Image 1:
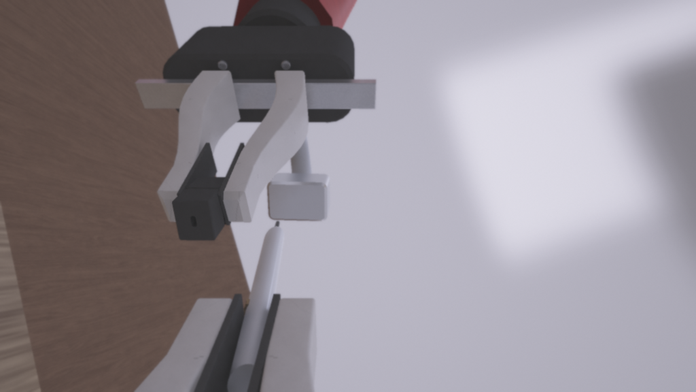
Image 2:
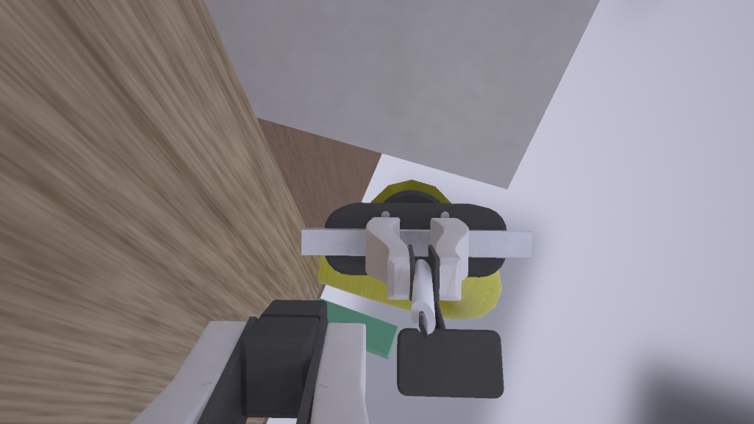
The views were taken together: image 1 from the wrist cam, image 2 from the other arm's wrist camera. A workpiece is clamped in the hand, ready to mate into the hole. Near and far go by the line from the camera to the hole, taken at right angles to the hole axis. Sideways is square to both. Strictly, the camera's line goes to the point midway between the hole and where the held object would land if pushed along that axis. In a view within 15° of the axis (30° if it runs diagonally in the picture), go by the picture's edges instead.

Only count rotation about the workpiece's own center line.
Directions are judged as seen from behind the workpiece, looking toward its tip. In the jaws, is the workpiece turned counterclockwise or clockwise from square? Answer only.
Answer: Clockwise

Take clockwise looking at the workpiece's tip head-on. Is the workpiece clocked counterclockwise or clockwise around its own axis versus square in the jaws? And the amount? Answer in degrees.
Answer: 21° counterclockwise

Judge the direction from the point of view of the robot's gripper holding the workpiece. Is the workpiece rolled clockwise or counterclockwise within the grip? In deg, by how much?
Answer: 21° clockwise

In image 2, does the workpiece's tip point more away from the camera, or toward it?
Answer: Toward

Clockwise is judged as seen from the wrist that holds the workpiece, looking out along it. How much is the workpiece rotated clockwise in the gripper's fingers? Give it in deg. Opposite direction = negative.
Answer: 21
